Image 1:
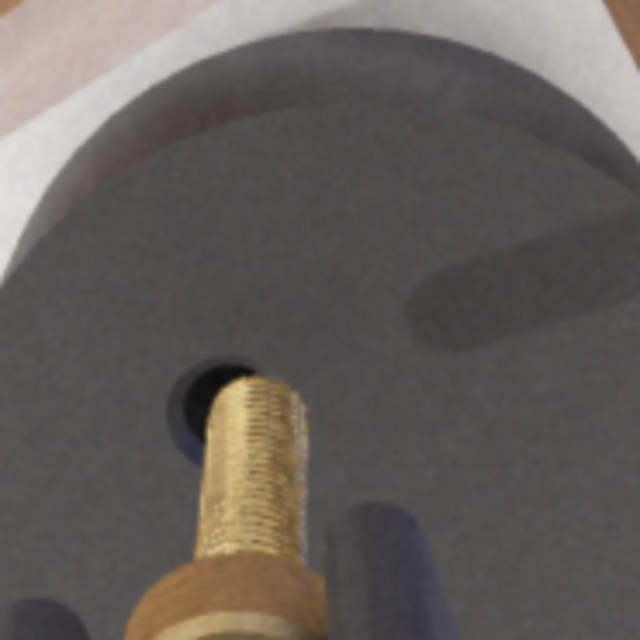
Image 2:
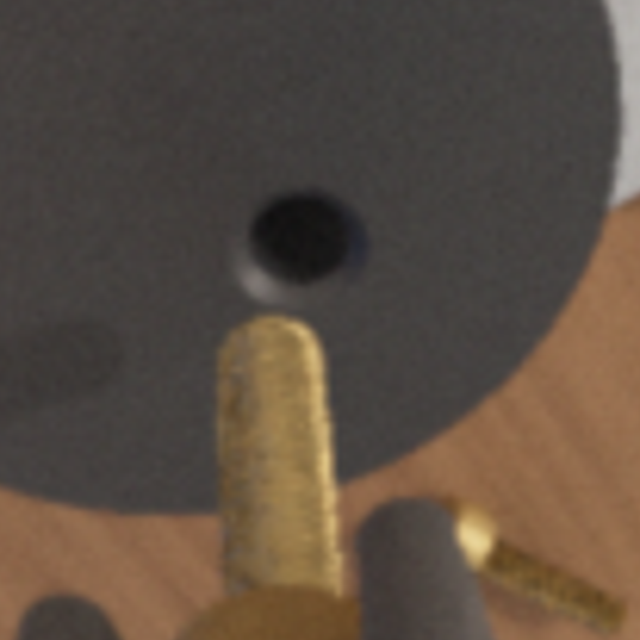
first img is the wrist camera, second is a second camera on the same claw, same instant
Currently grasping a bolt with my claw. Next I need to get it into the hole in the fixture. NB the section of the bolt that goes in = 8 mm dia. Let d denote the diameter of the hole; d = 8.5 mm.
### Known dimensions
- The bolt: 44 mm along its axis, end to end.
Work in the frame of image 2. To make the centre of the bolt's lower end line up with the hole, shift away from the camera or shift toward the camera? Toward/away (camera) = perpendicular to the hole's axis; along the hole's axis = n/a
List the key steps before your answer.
Image 2: tip at (270, 358), hole at (299, 250)
Image 1: tip at (259, 418), hole at (231, 415)
Let g be the gap along the axis, d the offset away from image 2's camera, and s the offset to the right in image 2
s ≈ -2.9 mm
In image 2 it looks 8.2 mm out along the axis: 0.5 g + 0.87 d + 0.02 s = 8.2
In image 1 it looks 0.0 mm out along the axis: 0.42 g - 0.9 d + 0.13 s = 0.0
Solving: g = 9.5 mm, d = 4.0 mm
Answer: toward
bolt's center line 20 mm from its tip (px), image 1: (251, 536)
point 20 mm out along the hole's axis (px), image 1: (220, 524)
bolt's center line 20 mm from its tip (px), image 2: (277, 517)
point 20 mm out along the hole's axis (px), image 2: (310, 388)
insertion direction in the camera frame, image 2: [-0.03, -0.61, 0.79]
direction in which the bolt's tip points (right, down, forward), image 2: [-0.03, -0.61, 0.79]
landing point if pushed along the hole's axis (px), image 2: (267, 294)
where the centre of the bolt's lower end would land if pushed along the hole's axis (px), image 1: (261, 371)
